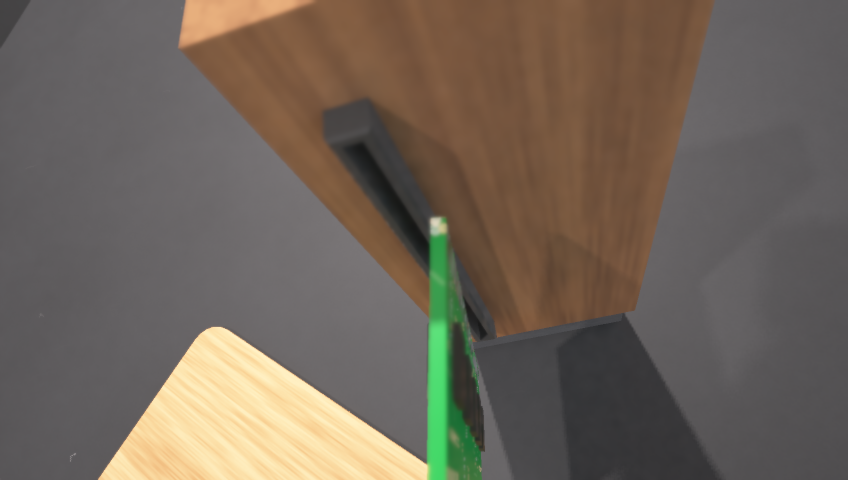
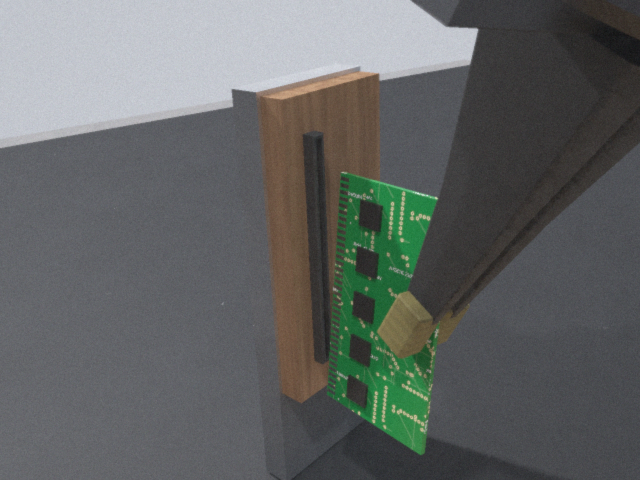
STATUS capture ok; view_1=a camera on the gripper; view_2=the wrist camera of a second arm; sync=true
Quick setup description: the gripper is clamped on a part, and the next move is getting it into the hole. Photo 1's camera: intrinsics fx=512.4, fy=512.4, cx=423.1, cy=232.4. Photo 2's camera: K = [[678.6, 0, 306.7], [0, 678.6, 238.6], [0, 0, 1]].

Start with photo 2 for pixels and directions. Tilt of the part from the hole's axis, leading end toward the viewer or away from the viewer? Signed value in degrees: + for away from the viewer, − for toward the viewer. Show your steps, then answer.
If it were straight, the part would be seen about 54° from end-on
It's seen about 48° from end-on
Its back end leans 54 - 48 = 6° toward the viewer, so its leading end points away from the viewer
=> 6
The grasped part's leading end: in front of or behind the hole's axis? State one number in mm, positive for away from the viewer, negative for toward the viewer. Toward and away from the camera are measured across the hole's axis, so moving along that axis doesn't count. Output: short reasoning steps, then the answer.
Photo 2: leading end at (335, 288), hole at (323, 256)
Photo 1: leading end at (463, 321), hole at (445, 280)
Let g be the gap along the axis, d the offset away from photo 2's camera, and s the offset downward in photo 2
s ≈ 8.2 mm
In photo 2 it looks 6.4 mm out along the axis: 0.79 g + 0.61 d - 0.02 s = 6.4
In photo 1 it looks 2.1 mm across the axis (right is positive): 0.92 d - 0.39 s = 2.1
Solving: g = 3.9 mm, d = 5.8 mm
=> 5.8
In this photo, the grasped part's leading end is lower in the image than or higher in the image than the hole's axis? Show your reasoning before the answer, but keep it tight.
Leading end at (335, 288), hole at (323, 256)
Gap along the axis ≈ 3.9 mm
Pushed straight in, it lands at (325, 285)
Its miss has a component of 26.5 px toward the bottom of the picture
Scale that way ≈ 3.22 px/mm
Offset = 26.5 / 3.22 = 8.2 mm
=> lower
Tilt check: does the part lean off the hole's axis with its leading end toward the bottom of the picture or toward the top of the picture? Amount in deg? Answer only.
3 deg up
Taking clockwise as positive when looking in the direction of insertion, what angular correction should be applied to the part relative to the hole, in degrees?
-8°
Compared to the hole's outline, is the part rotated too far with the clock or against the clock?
with
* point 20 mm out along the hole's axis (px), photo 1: (464, 411)
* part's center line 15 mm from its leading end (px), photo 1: (465, 413)
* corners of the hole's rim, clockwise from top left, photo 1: (345, 152), (366, 146), (490, 337), (480, 339)
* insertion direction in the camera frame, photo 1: [-0.12, -0.87, 0.48]
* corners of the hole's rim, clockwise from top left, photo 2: (316, 142), (321, 140), (330, 354), (325, 357)
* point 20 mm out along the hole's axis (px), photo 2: (376, 274)
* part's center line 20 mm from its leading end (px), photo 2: (381, 310)
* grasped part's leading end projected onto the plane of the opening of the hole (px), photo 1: (460, 300)
